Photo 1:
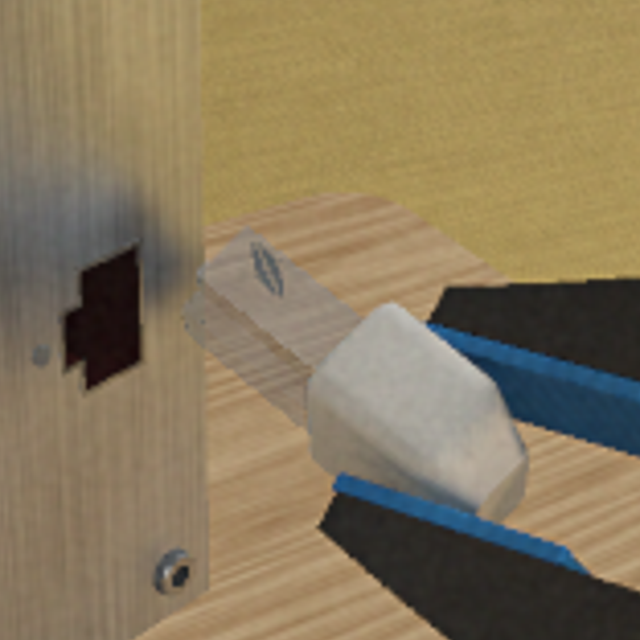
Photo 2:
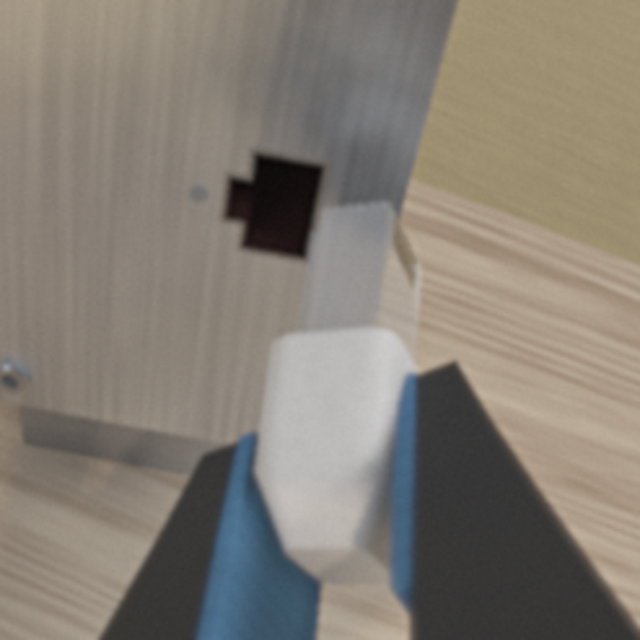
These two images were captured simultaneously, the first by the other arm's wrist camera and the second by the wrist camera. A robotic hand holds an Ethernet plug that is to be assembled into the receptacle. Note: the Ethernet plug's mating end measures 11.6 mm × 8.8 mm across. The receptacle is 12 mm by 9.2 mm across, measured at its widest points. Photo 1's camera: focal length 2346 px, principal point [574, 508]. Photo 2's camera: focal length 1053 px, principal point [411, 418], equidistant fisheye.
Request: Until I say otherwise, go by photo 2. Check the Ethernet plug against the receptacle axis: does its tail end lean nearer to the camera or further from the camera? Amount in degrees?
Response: 20° further
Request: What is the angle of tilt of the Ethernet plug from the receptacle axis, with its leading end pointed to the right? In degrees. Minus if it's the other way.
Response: -3
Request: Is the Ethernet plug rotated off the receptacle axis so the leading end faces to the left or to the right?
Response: left
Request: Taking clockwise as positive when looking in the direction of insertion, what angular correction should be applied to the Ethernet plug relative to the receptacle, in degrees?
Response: 26°
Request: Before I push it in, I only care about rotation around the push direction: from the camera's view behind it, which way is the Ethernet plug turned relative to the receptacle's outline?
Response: Counterclockwise
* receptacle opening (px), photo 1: [111, 318]
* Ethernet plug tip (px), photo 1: [224, 279]
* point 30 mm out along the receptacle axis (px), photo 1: [371, 443]
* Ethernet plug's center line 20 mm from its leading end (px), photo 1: [390, 413]
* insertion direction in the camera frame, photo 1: [-0.81, -0.38, 0.45]
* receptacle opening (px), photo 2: [281, 207]
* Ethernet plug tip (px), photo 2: [374, 238]
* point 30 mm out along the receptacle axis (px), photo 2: [231, 419]
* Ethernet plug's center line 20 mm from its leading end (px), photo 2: [356, 426]
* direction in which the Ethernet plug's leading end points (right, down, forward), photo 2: [0.06, -0.91, 0.41]
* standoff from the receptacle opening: 4.7 mm
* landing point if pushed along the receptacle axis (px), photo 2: [377, 210]
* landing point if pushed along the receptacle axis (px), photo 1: [185, 261]
